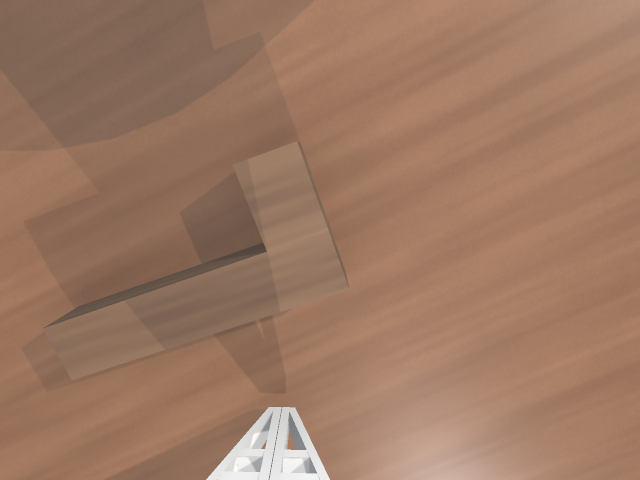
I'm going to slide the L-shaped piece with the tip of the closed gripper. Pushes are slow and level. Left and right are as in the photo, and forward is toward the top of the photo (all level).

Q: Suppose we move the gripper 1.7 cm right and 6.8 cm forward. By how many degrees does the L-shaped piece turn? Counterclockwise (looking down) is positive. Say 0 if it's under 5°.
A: 30
